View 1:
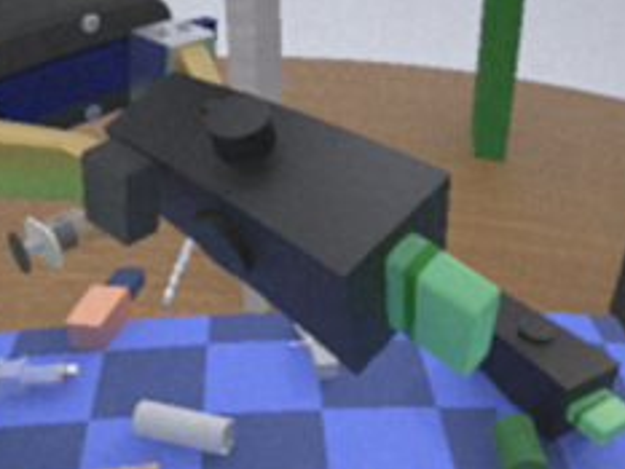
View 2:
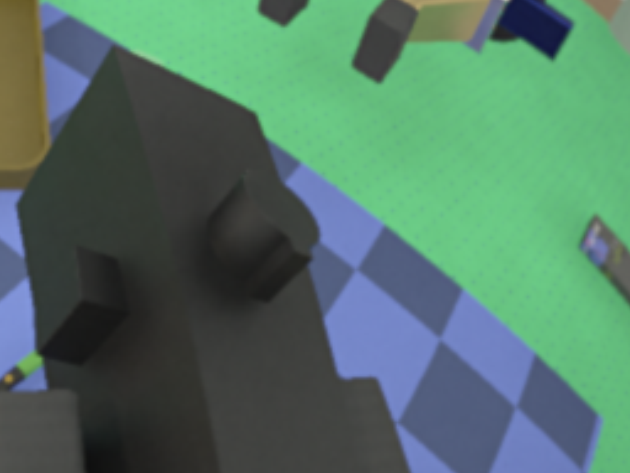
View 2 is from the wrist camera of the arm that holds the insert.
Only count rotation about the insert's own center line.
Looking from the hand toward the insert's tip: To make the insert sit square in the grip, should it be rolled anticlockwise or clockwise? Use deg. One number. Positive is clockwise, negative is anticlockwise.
-23
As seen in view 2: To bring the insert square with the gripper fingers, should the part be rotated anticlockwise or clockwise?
Anticlockwise
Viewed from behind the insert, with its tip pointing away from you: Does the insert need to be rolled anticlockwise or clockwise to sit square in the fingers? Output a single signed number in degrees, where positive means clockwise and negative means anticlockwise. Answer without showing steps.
-23
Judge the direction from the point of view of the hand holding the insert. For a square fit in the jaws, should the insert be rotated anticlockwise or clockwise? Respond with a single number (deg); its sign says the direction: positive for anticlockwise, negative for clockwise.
23
